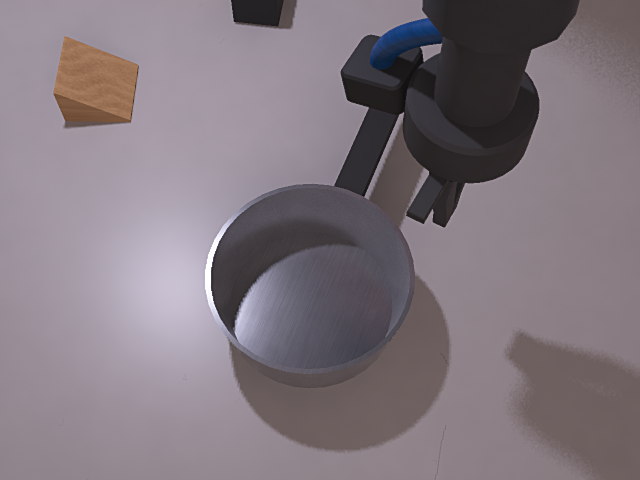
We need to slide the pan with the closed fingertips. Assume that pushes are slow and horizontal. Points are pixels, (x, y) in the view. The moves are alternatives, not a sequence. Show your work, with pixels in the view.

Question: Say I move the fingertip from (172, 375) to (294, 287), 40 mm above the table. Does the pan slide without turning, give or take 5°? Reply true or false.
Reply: Center of mass: (315, 283)
The line of the push goes through the center of mass.
That leaves almost no lever to turn it.
Answer: true

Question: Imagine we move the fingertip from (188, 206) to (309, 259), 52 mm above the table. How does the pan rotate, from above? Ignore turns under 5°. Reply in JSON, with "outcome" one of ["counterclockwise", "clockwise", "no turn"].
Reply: Center of mass: (315, 283)
Looking along the push, its line passes 2 mm left of the center of mass.
That leaves almost no lever to turn it.
Answer: {"outcome": "no turn"}
